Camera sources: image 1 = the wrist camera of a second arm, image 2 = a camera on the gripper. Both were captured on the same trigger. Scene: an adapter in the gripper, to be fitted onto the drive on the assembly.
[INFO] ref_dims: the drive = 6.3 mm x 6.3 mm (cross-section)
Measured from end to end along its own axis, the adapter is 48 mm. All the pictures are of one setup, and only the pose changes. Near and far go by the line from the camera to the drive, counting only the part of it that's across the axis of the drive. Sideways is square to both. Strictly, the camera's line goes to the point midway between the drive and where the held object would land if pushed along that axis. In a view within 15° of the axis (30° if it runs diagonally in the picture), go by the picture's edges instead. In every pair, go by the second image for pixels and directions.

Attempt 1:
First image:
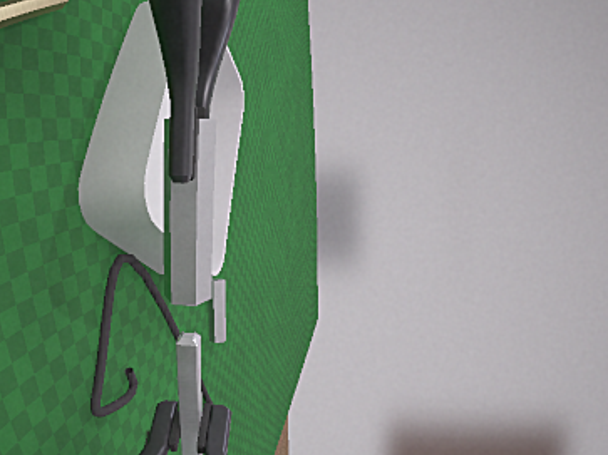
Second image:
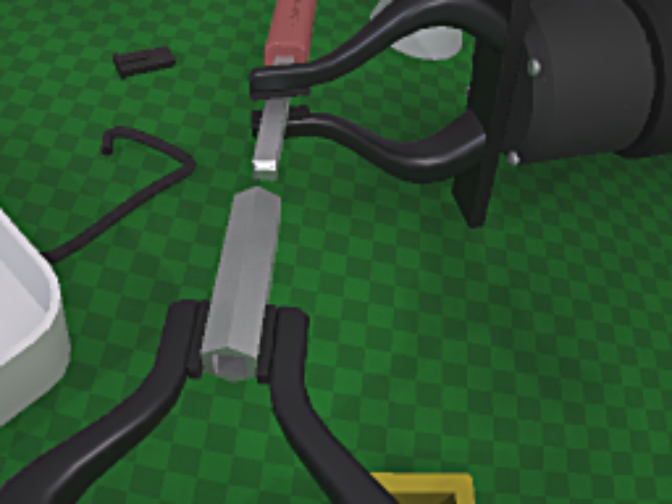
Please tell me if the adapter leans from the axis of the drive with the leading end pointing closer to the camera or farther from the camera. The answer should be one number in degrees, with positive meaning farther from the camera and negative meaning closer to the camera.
0.0
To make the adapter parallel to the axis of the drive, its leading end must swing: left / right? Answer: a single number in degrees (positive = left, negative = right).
0.0

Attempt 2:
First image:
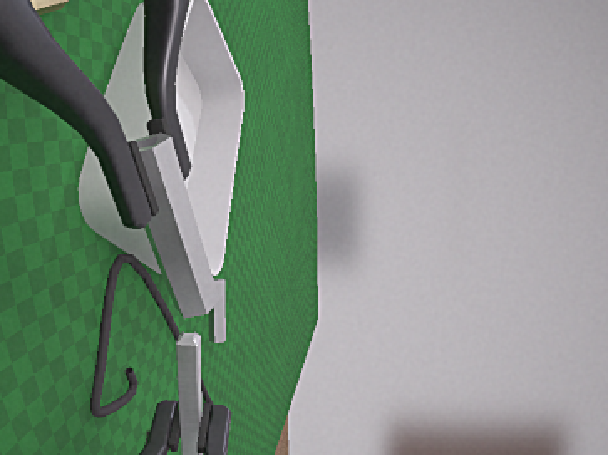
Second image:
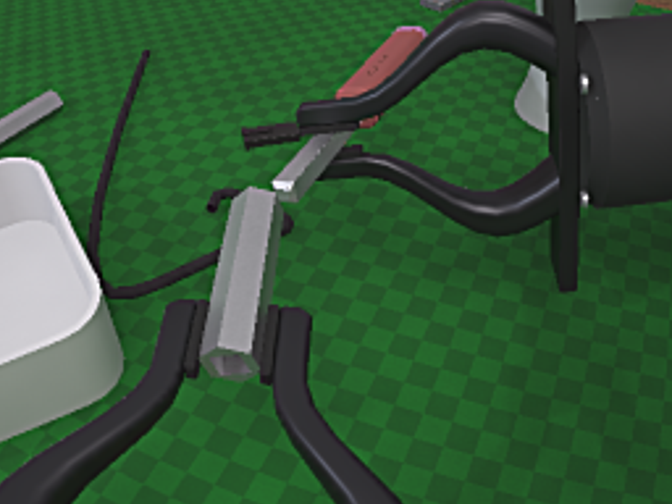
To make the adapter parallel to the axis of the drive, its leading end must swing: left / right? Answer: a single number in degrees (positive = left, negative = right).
-20.9

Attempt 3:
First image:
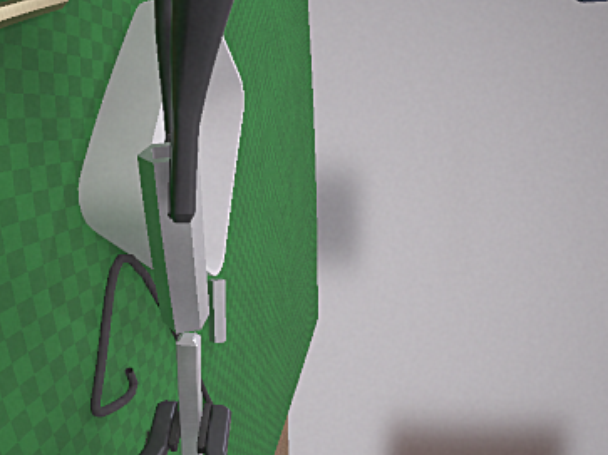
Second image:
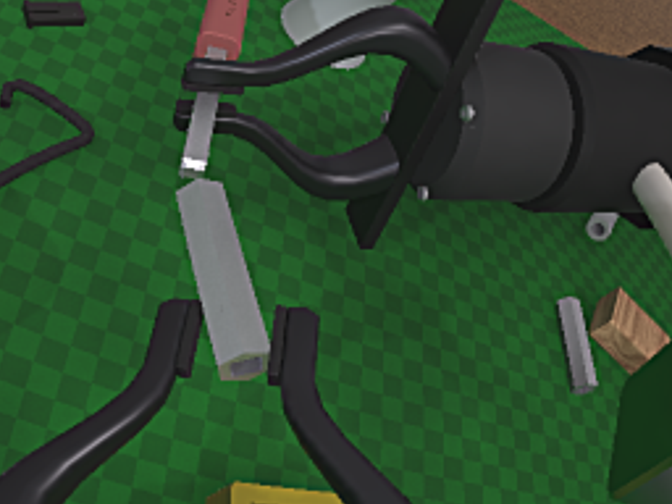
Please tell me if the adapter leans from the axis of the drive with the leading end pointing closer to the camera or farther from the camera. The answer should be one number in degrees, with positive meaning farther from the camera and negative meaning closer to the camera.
-2.3
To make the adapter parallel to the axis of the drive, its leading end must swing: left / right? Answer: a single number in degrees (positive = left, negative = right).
-18.0

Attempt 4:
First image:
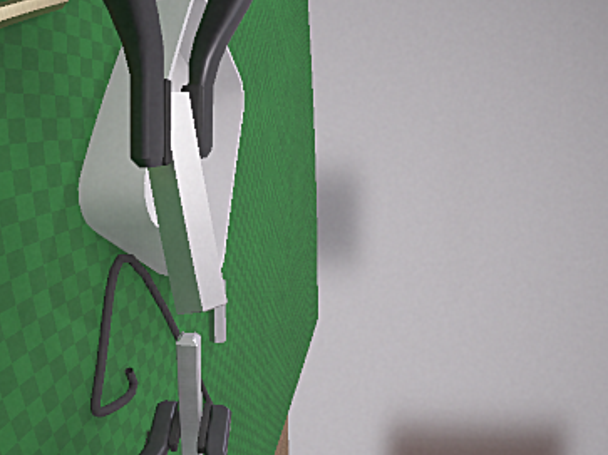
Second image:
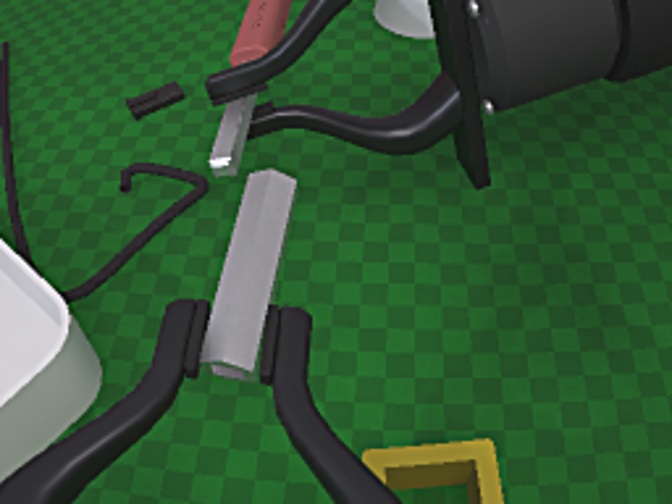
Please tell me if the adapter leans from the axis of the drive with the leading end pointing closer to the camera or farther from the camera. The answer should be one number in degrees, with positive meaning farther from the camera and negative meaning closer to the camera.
-16.8
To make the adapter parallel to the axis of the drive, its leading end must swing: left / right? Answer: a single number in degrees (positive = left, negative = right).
2.3

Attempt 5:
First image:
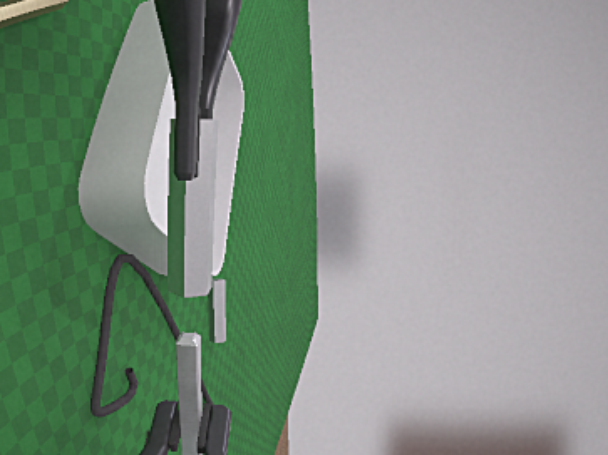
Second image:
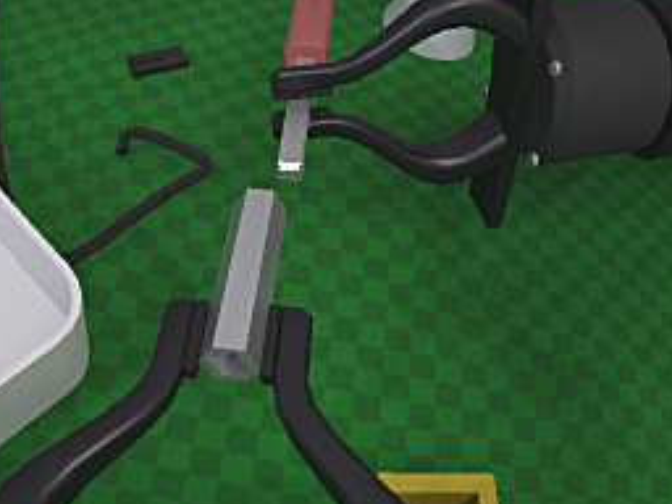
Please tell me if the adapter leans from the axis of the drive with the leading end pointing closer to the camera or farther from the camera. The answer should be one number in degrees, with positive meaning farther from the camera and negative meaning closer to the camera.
0.3
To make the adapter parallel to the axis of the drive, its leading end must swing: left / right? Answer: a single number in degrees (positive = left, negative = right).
0.9
